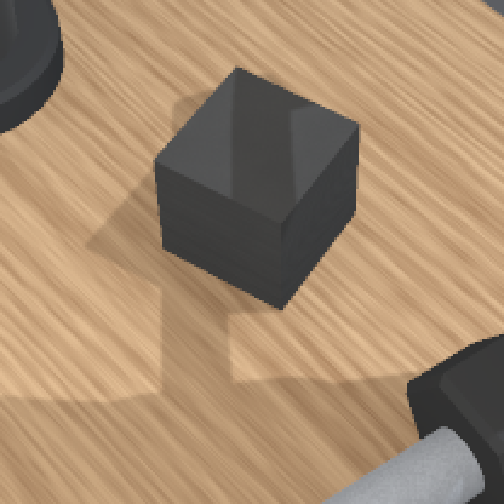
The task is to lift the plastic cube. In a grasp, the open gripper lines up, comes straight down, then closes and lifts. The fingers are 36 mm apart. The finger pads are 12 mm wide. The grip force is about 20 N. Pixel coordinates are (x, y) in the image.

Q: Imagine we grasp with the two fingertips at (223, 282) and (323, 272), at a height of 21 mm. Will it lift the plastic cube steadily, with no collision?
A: No.
